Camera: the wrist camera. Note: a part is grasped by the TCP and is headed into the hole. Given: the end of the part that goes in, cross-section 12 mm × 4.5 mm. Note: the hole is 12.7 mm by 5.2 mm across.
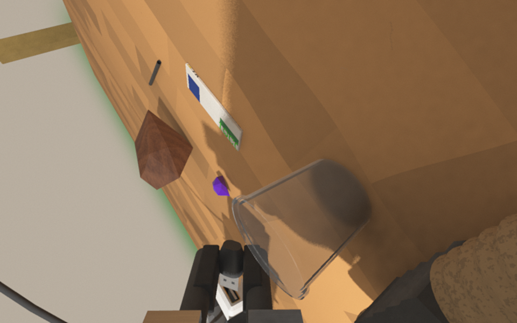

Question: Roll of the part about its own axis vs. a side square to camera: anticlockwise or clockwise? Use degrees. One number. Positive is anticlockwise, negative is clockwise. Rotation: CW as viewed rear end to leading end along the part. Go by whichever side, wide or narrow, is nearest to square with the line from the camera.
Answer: -22.6
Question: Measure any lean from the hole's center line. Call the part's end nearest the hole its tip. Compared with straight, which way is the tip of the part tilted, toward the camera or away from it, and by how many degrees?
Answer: Toward the camera, 6.1°
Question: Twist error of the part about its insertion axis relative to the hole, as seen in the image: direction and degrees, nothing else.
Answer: counterclockwise 37.7°
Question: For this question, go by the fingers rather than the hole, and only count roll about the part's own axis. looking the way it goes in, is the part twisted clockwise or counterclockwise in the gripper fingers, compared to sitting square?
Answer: clockwise
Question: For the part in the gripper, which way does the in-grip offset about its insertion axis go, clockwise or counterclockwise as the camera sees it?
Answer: clockwise
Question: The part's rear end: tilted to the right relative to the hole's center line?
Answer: Yes
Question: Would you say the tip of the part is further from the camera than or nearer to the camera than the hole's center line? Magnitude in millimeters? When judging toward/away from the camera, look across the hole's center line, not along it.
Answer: Nearer, 1.3 mm
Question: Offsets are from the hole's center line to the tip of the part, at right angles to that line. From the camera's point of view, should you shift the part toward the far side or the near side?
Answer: The far side
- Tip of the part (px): (230, 285)
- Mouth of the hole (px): (231, 292)
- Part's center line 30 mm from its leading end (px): (232, 247)
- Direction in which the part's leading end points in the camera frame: [-0.08, 0.90, 0.42]
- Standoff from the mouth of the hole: 9.3 mm
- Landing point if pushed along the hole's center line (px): (230, 294)
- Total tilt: 6.7°
